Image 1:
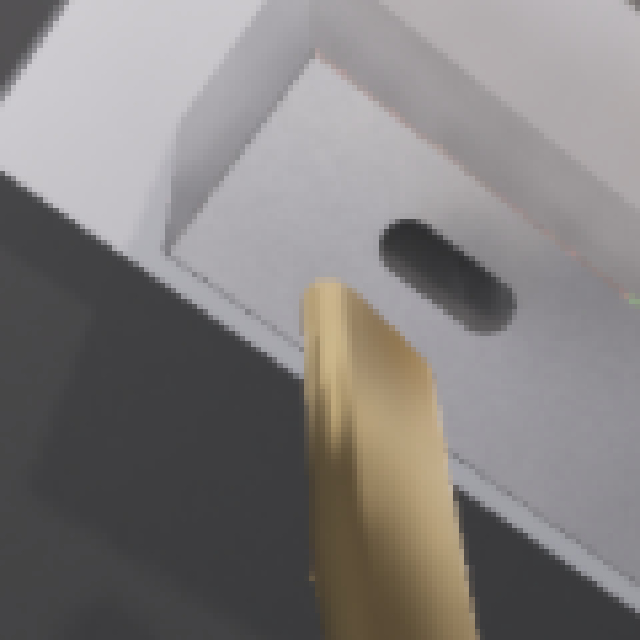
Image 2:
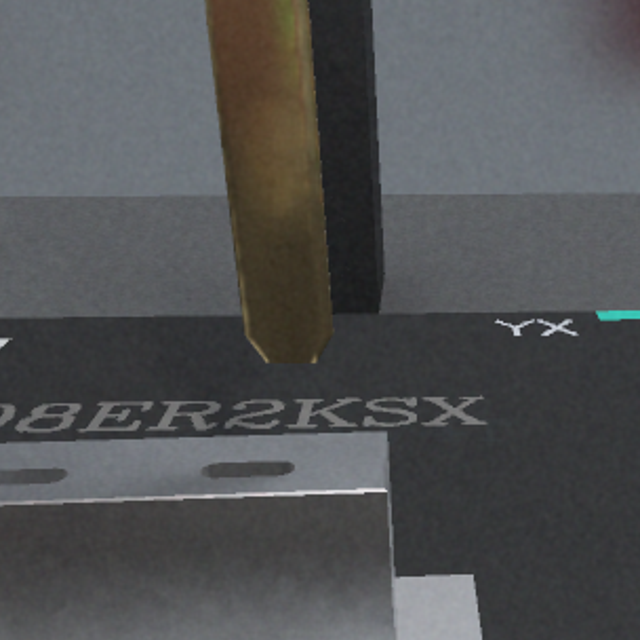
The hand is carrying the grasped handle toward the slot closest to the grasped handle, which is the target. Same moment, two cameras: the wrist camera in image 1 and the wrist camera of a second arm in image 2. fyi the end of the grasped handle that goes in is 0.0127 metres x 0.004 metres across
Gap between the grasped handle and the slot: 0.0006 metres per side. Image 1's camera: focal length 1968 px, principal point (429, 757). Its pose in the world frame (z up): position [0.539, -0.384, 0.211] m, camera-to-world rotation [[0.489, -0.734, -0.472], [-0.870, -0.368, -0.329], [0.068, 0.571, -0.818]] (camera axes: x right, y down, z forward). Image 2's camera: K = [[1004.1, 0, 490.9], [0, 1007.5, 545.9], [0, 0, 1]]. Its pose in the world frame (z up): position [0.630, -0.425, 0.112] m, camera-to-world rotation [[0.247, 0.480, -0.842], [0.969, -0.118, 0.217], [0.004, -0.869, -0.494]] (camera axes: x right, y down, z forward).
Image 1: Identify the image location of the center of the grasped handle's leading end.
(366, 321)

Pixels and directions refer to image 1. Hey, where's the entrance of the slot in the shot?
(447, 277)

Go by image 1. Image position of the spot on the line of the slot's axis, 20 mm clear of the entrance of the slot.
(466, 372)

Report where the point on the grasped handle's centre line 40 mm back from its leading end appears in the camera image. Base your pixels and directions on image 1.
(392, 571)

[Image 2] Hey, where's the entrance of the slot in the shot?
(247, 469)

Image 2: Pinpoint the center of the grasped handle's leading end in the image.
(291, 360)

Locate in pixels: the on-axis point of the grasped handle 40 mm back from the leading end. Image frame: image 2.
(261, 50)

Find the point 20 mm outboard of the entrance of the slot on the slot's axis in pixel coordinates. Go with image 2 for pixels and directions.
(231, 338)

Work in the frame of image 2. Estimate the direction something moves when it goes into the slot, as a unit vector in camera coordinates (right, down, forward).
[0.00, 0.87, 0.49]

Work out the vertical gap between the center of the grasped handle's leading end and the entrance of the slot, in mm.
15.7 mm

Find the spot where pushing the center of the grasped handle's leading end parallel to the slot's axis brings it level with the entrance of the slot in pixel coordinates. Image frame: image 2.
(301, 460)

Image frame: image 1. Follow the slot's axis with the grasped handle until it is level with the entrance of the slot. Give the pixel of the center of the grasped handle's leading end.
(358, 249)

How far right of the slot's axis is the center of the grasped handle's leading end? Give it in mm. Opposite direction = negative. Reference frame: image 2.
8.0

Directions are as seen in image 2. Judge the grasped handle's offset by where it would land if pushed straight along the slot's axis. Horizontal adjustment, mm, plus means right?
-8.0 mm

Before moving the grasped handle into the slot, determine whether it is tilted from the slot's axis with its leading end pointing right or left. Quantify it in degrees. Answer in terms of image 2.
0°

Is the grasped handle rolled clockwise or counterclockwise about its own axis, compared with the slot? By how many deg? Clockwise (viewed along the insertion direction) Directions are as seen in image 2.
clockwise, 7°

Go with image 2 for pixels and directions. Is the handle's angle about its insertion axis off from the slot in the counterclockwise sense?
No.

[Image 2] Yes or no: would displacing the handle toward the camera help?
Yes

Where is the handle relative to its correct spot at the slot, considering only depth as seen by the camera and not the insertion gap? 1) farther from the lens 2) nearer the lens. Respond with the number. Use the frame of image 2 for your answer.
1

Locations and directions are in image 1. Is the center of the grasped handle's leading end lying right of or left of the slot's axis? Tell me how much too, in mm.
left, 7.2 mm

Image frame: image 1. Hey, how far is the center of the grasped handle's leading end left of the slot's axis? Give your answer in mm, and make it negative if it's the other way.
7.2
